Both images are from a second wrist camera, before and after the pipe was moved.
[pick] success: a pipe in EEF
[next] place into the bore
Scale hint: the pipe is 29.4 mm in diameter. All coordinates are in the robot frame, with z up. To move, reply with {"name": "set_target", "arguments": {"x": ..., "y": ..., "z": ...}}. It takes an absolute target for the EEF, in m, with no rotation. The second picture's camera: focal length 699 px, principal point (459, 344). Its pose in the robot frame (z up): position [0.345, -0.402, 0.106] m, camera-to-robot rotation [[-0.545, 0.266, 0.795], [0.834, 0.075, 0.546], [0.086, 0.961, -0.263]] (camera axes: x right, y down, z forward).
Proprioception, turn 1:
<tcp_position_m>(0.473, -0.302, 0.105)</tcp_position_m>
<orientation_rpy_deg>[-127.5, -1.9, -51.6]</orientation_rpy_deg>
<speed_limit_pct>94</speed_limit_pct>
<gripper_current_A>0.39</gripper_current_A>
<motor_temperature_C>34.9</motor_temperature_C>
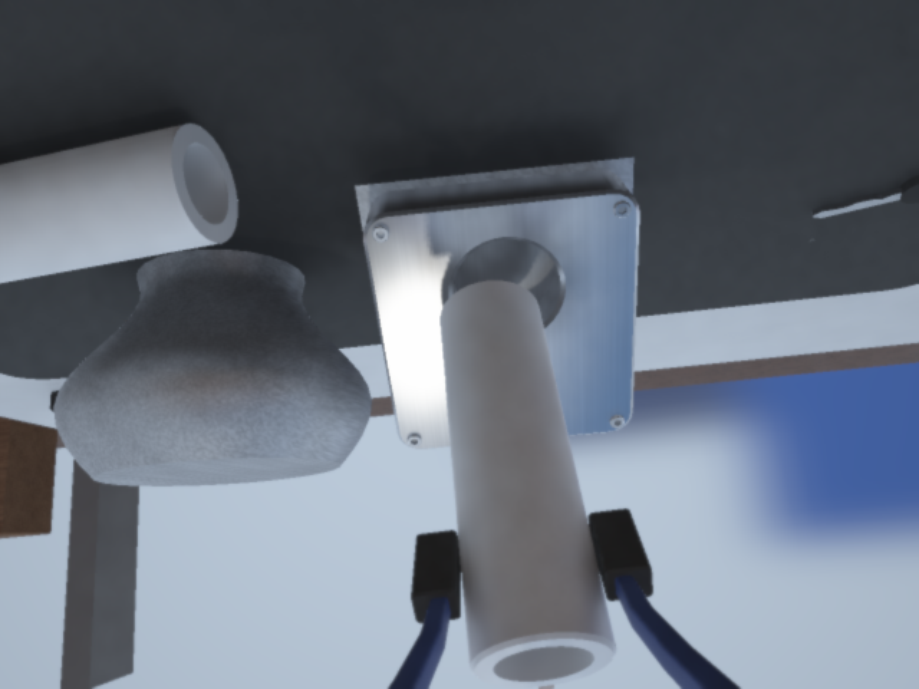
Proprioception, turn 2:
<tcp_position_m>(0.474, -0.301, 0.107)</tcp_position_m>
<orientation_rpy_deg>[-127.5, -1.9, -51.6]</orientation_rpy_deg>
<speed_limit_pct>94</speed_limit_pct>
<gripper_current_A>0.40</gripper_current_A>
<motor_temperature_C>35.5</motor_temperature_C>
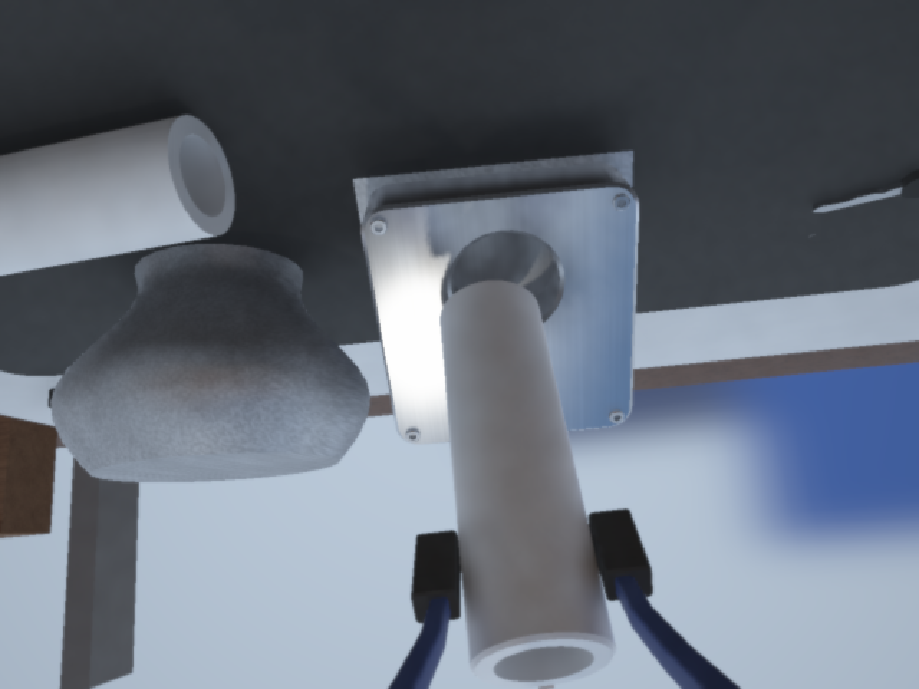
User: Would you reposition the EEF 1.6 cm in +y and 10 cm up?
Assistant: {"name": "set_target", "arguments": {"x": 0.474, "y": -0.285, "z": 0.207}}

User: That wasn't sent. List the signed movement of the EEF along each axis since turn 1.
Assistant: (0.001, 0.001, 0.002)
